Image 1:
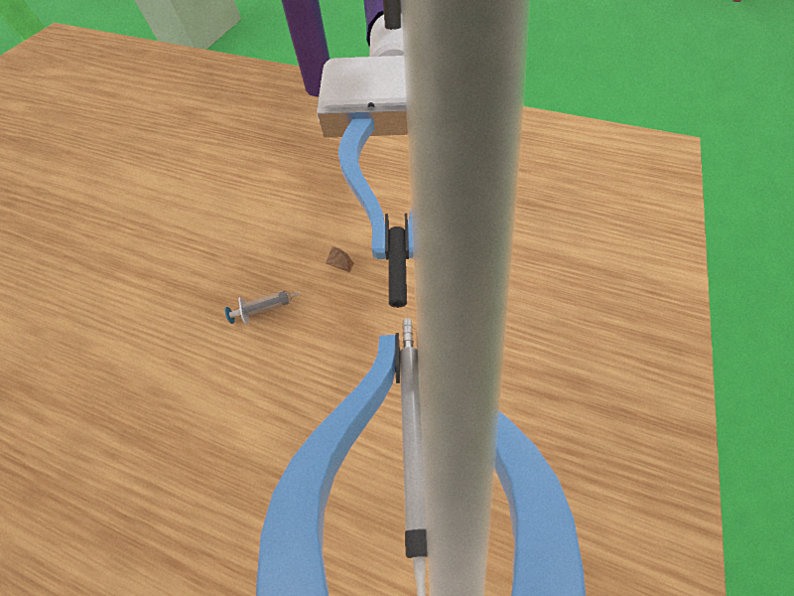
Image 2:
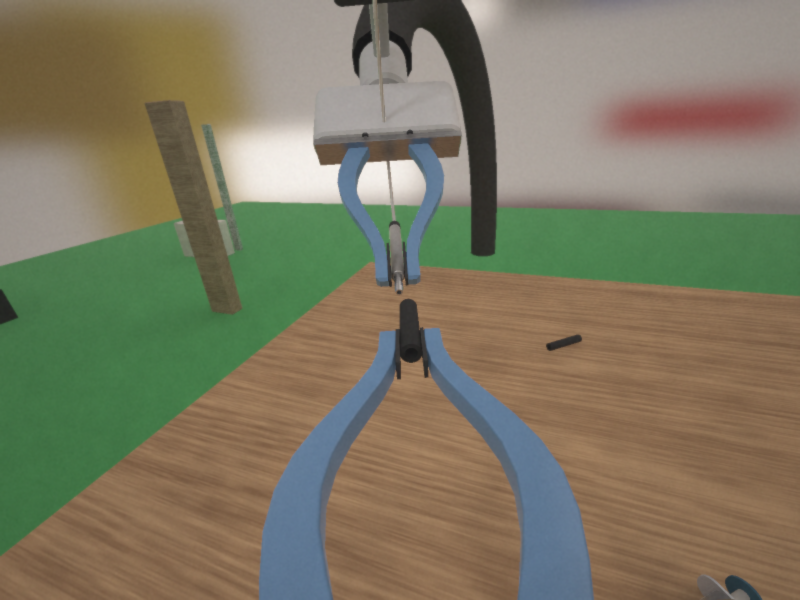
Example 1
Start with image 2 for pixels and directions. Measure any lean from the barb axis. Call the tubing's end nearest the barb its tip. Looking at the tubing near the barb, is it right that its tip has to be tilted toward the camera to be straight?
Yes
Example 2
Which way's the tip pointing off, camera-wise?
Away from the camera.
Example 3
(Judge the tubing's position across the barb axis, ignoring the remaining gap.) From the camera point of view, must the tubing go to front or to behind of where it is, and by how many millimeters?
To front, 1.8 mm
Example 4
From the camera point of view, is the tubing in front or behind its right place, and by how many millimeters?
Behind, 1.8 mm
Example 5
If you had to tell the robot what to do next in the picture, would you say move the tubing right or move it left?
I'd say move it left.
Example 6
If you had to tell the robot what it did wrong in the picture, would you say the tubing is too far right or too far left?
I'd say it's too far right.
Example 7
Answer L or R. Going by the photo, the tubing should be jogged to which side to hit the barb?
L
